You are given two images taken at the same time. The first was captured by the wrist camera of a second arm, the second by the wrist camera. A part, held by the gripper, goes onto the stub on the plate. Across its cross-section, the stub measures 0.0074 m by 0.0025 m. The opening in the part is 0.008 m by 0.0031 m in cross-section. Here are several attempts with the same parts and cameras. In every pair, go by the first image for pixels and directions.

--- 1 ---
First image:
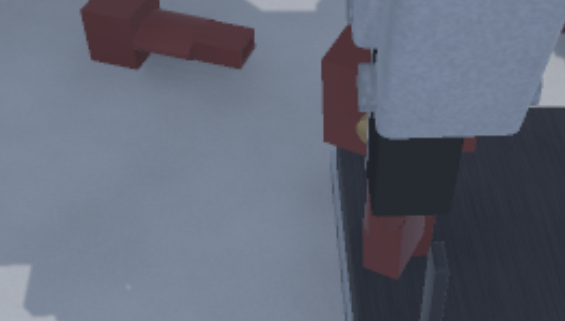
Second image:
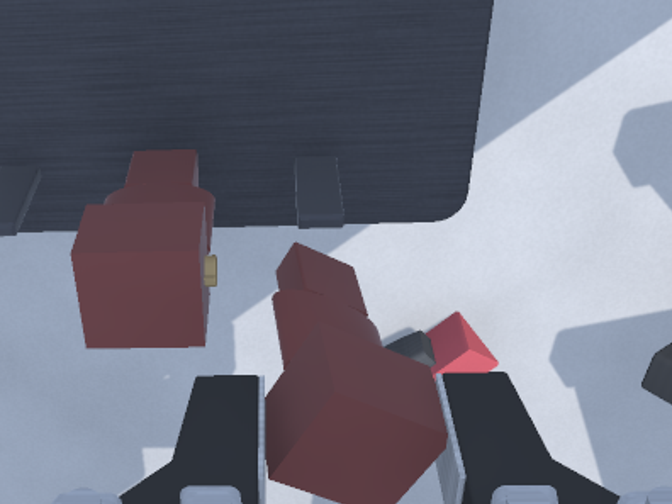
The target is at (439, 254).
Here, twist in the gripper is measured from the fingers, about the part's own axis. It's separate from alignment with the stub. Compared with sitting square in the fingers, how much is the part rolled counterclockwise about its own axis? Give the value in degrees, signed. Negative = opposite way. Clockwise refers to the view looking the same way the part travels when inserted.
-30

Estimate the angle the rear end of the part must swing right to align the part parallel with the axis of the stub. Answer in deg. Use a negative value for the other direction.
+1

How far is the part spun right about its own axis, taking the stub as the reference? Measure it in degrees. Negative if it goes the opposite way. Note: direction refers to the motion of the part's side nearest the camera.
-30

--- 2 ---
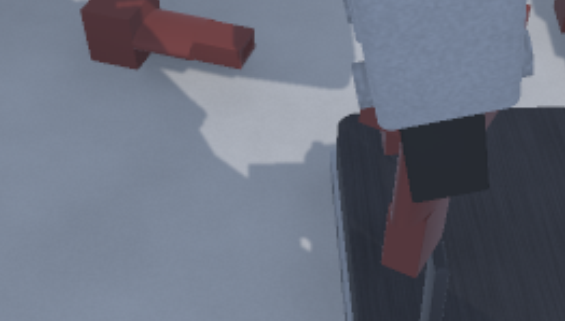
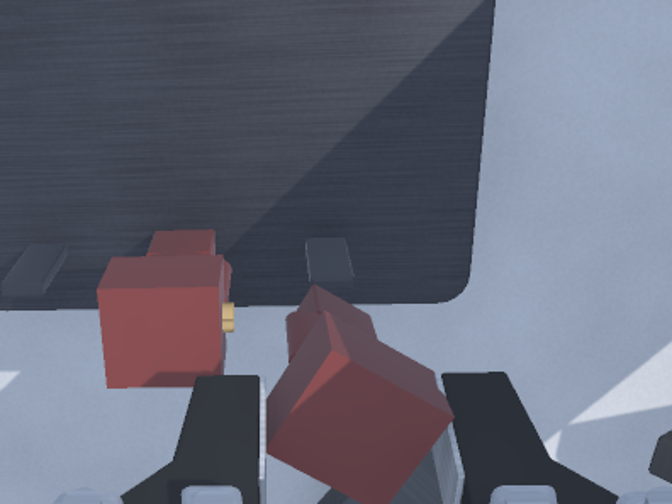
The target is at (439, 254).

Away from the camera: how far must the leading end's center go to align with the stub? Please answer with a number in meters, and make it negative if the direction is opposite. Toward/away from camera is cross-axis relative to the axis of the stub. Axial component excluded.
+0.0011

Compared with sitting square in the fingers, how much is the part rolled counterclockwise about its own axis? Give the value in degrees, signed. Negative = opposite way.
-31

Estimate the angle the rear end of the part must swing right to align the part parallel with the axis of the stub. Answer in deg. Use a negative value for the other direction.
-3

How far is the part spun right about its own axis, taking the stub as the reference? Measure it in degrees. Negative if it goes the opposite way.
-31

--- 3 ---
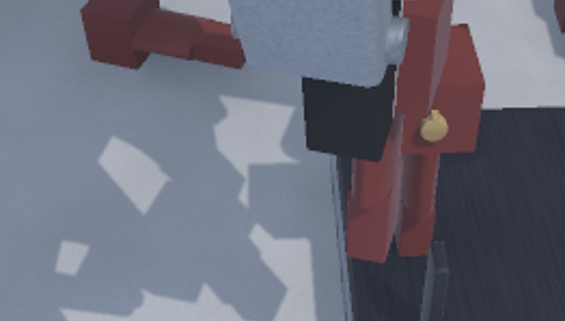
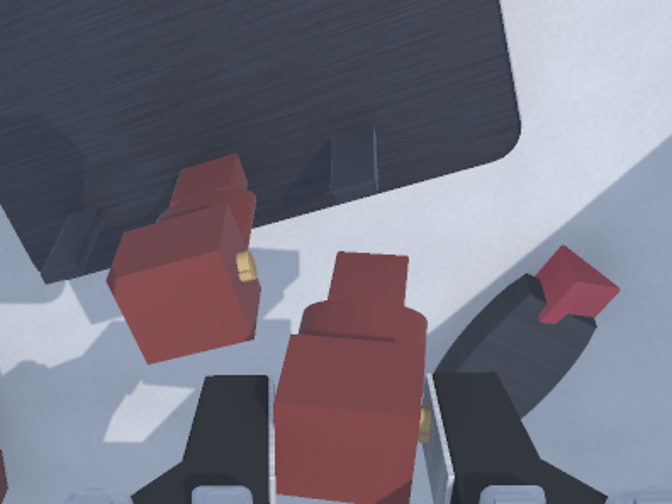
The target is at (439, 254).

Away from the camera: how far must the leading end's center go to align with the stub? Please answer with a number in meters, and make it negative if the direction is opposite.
+0.0021

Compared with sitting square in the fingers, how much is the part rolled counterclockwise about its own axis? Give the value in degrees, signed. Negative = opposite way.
0

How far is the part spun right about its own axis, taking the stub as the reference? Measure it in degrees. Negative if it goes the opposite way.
-18
